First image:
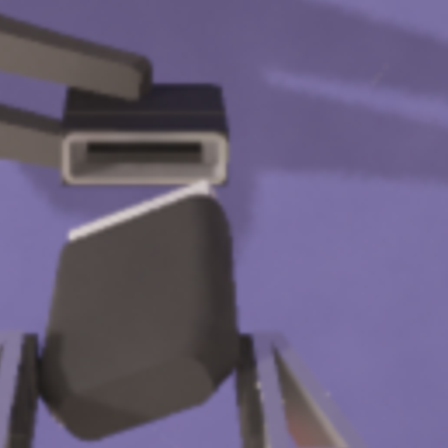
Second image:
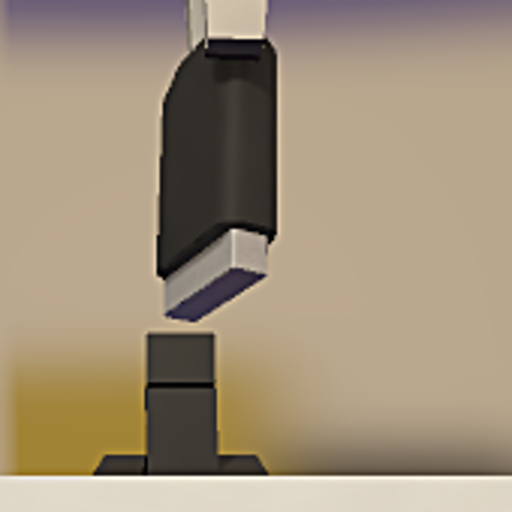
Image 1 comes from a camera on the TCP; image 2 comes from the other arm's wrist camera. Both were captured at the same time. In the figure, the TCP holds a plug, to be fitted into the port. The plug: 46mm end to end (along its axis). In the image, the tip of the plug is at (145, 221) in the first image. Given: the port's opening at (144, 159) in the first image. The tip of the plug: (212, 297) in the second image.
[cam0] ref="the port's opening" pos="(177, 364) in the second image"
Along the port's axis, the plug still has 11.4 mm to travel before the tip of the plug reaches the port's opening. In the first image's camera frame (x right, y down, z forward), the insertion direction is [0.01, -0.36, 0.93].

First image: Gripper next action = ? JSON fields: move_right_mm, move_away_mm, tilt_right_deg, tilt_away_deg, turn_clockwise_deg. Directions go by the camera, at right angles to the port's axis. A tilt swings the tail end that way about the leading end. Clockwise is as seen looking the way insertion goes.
{"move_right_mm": -0.1, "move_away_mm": -5.9, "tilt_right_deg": 2, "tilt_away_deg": -3, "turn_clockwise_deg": 24}
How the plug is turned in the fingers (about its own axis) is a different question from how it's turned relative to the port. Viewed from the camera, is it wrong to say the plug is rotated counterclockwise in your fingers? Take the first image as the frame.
No
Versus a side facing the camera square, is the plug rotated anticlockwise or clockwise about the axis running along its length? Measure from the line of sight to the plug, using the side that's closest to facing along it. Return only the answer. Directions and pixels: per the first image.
anticlockwise
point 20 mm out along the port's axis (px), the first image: (144, 212)
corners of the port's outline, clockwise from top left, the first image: (68, 139), (220, 140), (219, 178), (69, 178)
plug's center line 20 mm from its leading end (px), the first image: (141, 288)
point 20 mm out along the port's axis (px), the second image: (175, 248)
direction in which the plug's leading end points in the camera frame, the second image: [-0.03, 0.95, -0.31]
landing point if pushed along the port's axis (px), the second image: (214, 364)
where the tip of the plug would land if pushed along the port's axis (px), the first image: (145, 191)
